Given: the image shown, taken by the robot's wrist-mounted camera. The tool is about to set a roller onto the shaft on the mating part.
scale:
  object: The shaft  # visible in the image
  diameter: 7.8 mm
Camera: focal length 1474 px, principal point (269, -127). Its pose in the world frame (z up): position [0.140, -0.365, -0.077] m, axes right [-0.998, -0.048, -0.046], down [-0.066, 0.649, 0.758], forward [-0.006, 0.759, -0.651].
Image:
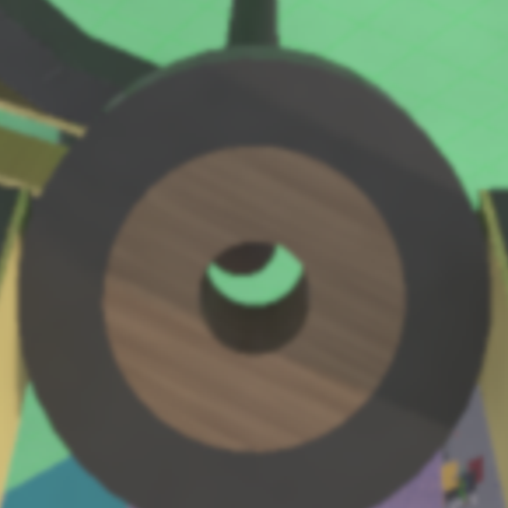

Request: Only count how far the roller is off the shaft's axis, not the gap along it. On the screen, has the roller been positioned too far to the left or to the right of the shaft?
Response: It has been positioned too far to the right.
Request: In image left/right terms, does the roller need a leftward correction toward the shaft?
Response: Yes
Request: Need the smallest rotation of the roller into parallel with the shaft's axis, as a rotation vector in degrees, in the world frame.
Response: [-8, 0, 0]
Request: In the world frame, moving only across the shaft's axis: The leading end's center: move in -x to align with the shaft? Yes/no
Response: no
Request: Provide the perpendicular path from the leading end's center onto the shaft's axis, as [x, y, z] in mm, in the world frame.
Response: [1.5, 0.0, 0.0]
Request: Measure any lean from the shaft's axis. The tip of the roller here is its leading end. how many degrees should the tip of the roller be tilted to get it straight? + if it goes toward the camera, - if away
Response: +8°
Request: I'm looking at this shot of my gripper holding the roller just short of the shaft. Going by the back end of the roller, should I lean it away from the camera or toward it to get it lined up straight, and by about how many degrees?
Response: Away from the camera, 8°
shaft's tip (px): (241, 242)
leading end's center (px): (254, 253)
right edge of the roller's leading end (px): (462, 262)
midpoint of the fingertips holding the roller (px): (254, 266)
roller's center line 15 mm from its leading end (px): (254, 286)
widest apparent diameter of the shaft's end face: 73 px
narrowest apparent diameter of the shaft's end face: 70 px
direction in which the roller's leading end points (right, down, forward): [-0.01, 0.05, 1.00]
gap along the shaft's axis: 3 mm
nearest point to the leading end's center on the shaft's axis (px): (240, 252)
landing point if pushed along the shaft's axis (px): (254, 243)
